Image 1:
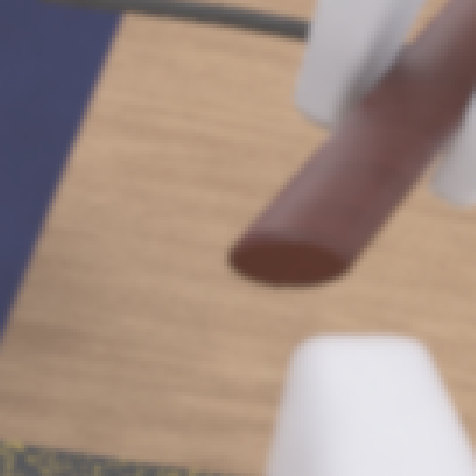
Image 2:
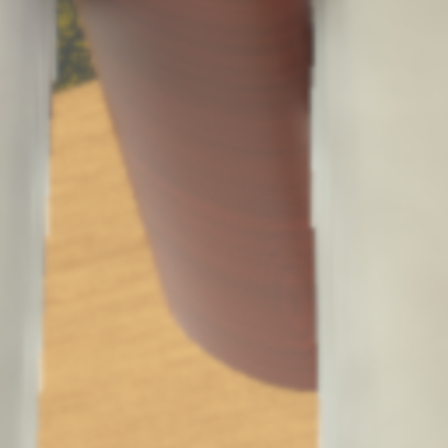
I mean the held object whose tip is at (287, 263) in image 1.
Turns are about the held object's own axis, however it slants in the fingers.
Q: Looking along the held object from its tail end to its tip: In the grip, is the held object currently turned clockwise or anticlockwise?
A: clockwise

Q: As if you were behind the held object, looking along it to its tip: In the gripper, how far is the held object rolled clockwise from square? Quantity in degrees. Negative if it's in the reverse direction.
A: +31

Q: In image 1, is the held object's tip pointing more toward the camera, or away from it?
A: toward

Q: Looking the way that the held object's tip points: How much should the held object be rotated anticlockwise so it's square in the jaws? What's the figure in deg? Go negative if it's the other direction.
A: +31

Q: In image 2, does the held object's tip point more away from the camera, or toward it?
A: away
